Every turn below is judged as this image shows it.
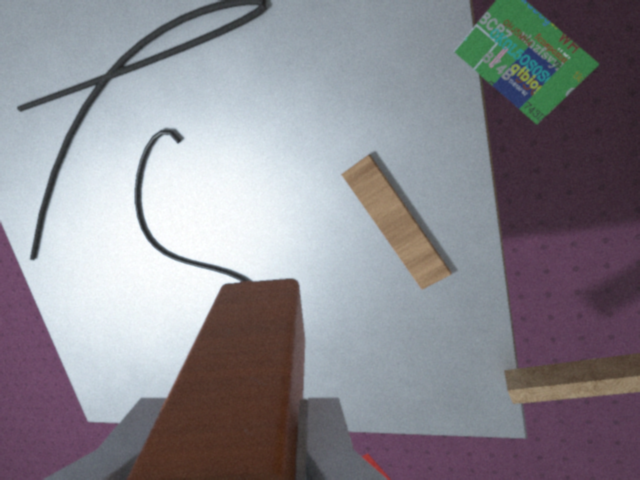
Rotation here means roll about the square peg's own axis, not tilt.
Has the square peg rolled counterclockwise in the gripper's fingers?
Yes
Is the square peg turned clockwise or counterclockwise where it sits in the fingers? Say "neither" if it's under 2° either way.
Counterclockwise
